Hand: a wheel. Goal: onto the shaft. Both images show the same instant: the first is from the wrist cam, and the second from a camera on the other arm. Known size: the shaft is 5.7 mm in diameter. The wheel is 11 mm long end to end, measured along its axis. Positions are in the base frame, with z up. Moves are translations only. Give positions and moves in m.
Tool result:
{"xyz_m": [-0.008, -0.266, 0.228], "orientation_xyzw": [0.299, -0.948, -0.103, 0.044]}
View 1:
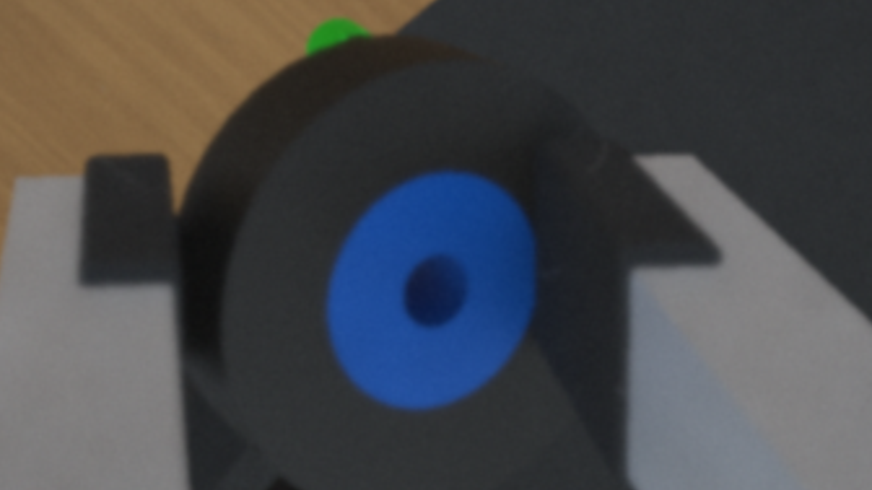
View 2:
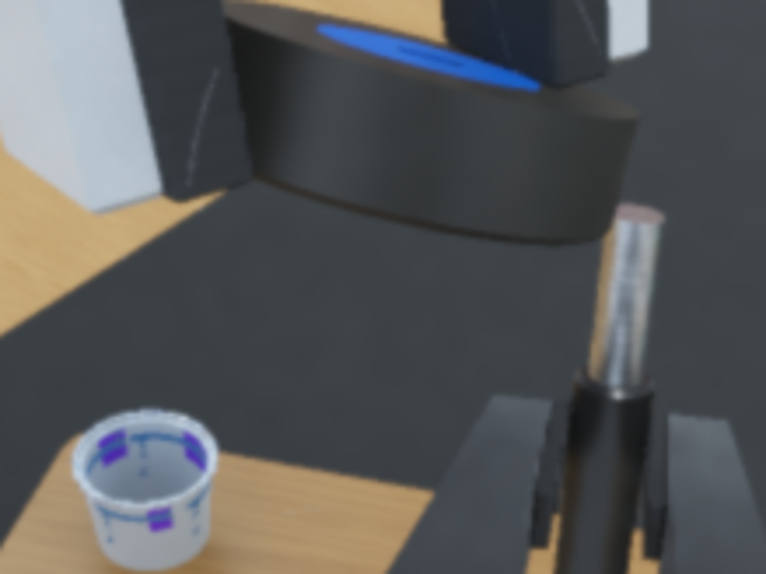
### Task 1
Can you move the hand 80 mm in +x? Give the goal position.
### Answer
[0.072, -0.266, 0.228]
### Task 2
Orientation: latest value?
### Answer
[0.299, -0.948, -0.103, 0.044]
